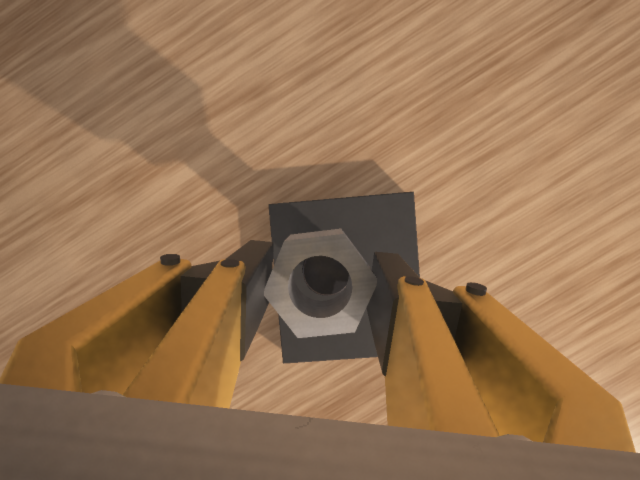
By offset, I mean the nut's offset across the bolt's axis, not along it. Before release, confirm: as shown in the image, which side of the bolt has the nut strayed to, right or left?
Left
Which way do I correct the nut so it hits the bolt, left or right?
right
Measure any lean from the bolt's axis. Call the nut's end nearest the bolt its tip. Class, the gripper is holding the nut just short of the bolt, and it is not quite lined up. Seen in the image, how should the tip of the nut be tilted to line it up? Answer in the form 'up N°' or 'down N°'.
down 5°
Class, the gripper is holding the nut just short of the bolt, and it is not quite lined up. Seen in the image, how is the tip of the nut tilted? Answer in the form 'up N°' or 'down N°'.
up 5°
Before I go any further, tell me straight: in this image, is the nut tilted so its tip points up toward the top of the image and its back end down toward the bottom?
Yes
